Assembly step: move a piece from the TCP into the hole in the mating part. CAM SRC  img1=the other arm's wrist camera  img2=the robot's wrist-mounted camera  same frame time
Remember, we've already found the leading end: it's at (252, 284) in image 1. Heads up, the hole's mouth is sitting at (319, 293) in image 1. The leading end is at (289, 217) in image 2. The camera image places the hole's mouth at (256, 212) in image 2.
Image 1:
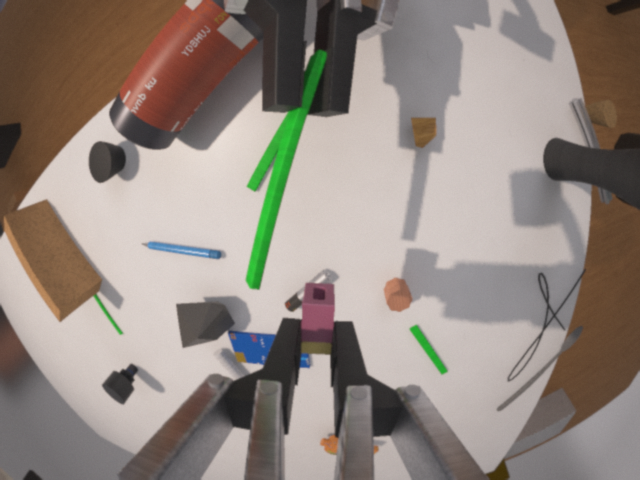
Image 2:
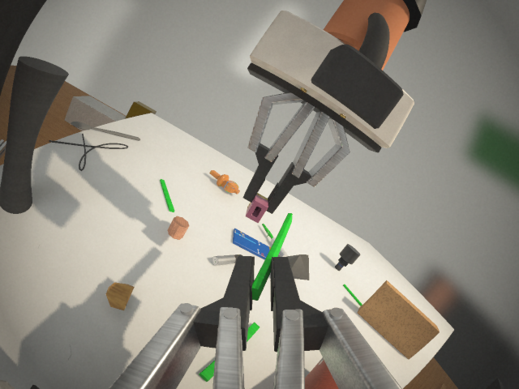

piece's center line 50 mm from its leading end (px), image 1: (291, 134)
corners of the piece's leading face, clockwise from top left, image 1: (244, 279), (254, 280), (260, 290), (249, 289)
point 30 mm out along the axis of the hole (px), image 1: (323, 215)
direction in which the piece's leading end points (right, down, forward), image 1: [-0.27, 0.95, 0.13]
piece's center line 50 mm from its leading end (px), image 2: (272, 255)
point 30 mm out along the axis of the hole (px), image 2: (255, 227)
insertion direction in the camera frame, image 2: [0.00, -0.24, 0.97]
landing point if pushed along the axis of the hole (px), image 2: (288, 213)
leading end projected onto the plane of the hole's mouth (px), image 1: (254, 305)
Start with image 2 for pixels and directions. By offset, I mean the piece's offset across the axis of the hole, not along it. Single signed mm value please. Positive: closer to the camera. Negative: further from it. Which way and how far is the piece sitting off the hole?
-4.7
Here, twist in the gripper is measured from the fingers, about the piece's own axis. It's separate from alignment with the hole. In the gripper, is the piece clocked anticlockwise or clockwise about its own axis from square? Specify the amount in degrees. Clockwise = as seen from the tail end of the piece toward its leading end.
anticlockwise, 1°
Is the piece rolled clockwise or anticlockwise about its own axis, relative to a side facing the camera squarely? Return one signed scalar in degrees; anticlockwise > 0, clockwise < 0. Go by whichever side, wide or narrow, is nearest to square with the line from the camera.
18
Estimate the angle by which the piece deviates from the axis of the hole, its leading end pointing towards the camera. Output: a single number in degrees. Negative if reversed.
2
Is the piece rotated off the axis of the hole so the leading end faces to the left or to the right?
right
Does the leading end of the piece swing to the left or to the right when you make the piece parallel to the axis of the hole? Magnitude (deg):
left, 17°
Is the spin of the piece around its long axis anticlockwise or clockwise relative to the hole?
anticlockwise
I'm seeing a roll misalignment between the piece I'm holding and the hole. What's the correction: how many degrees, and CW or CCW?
29° CW
